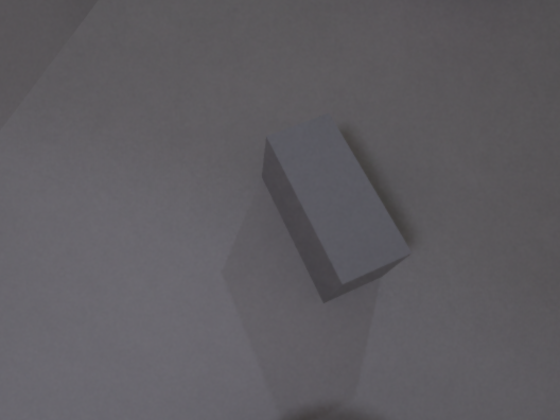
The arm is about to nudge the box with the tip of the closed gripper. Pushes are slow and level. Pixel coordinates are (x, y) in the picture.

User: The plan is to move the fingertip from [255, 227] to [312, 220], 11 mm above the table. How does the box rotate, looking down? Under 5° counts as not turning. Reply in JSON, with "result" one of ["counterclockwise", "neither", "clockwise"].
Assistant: {"result": "neither"}
